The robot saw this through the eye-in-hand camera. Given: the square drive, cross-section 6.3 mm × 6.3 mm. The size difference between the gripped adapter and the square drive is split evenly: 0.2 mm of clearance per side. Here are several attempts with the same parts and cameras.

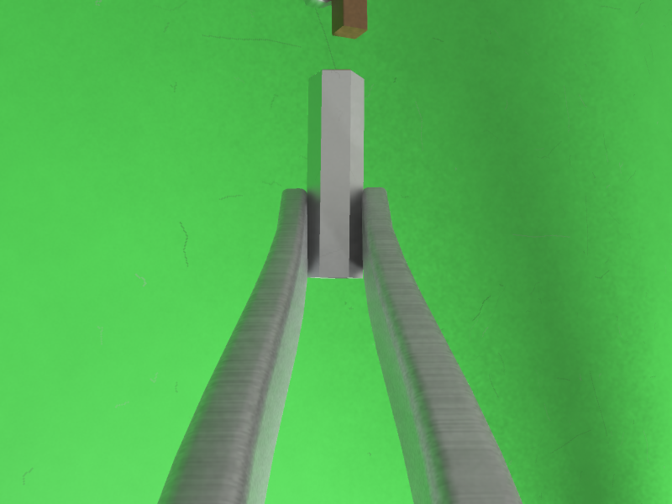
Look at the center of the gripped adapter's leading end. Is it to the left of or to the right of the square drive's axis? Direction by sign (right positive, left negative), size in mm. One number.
-3.2
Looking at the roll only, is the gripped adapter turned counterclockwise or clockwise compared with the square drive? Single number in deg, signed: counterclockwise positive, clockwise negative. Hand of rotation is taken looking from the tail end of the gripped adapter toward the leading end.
+25.7
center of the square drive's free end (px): x=349, y=32
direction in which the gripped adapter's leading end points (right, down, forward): [0.01, -1.00, 0.07]

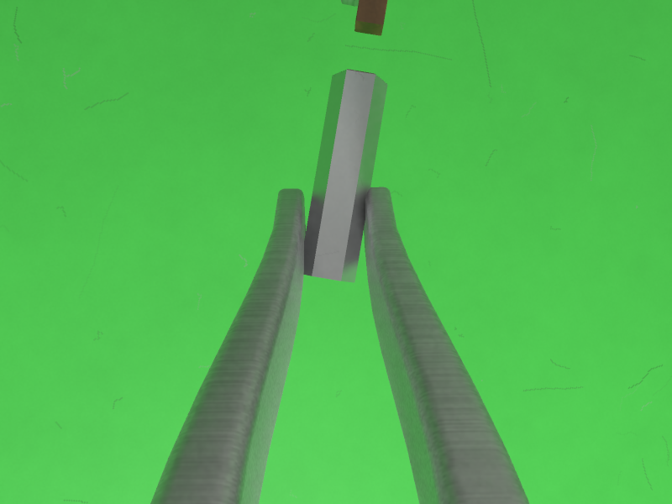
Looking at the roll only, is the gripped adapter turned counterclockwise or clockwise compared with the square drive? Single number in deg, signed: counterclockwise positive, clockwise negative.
0.0
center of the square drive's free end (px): x=368, y=28
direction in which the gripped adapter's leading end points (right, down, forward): [0.17, -0.99, 0.03]
